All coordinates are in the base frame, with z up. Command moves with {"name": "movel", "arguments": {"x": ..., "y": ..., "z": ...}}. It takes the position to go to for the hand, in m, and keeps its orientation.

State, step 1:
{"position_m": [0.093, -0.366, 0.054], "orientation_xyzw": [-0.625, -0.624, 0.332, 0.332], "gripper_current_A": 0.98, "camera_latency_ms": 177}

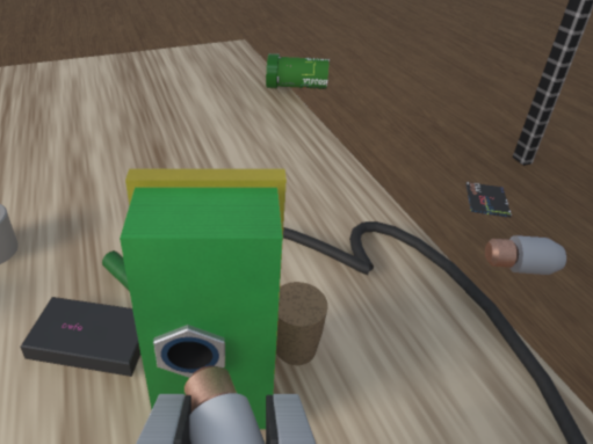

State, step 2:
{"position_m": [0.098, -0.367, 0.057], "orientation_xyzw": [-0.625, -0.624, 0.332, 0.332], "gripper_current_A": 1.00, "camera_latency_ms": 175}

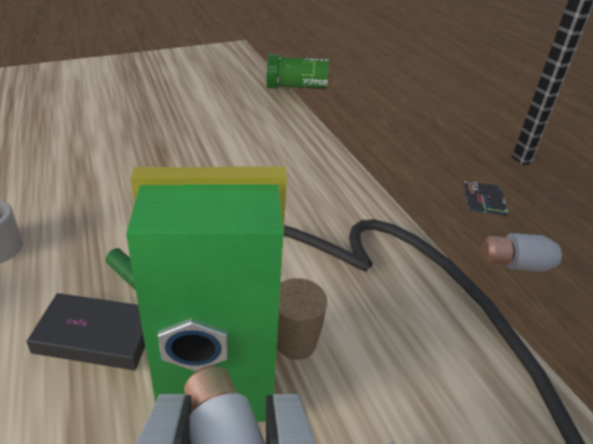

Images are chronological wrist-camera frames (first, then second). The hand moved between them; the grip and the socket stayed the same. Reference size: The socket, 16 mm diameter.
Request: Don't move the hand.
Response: {"name": "movel", "arguments": {"x": 0.098, "y": -0.367, "z": 0.057}}
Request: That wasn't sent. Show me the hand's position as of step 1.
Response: [0.093, -0.366, 0.054]
